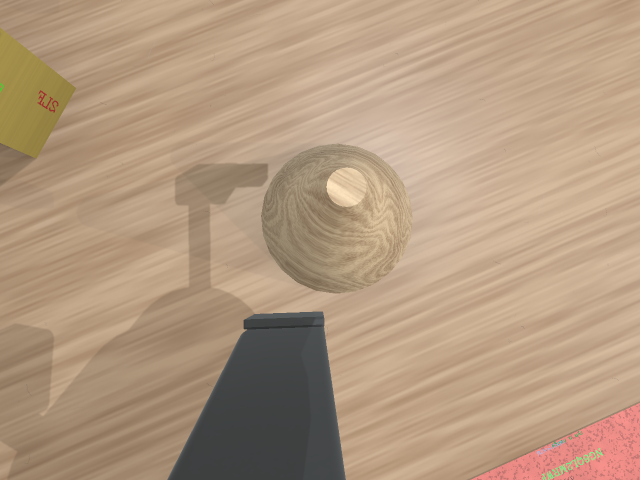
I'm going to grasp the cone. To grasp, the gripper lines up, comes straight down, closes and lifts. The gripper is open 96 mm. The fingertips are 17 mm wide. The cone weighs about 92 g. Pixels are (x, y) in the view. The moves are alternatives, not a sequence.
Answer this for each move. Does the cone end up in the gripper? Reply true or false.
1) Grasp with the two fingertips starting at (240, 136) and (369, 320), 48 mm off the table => false
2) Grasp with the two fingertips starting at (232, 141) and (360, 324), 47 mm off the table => false
